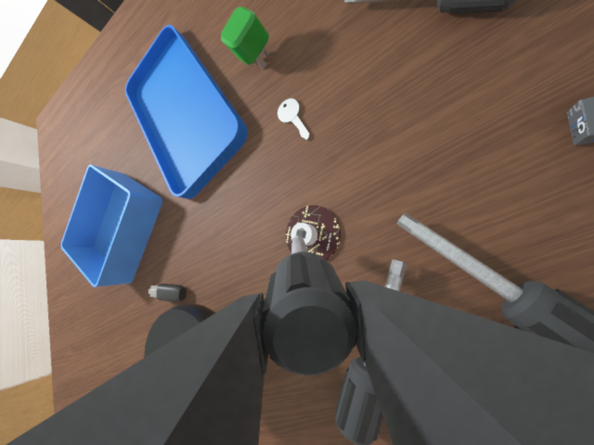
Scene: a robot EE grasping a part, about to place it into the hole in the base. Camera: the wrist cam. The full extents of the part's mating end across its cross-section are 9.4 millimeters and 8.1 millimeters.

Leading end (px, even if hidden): (298, 241)
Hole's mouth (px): (301, 234)
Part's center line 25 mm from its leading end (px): (299, 250)
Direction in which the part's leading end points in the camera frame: [-0.02, -0.16, 0.99]
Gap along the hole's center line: 12 mm
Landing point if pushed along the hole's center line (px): (305, 241)

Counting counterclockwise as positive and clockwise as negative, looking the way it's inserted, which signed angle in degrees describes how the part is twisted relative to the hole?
16°

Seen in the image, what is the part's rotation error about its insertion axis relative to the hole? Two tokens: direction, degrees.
anticlockwise 16

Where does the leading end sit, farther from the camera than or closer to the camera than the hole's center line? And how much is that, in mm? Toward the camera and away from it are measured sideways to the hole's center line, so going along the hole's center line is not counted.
4 mm closer

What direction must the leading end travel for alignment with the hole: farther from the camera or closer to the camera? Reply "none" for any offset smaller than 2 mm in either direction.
Farther

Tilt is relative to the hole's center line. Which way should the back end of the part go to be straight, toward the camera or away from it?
Away from the camera, by 30°.

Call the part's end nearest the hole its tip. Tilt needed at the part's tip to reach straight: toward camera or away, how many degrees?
Toward, 30°
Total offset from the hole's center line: 7 mm
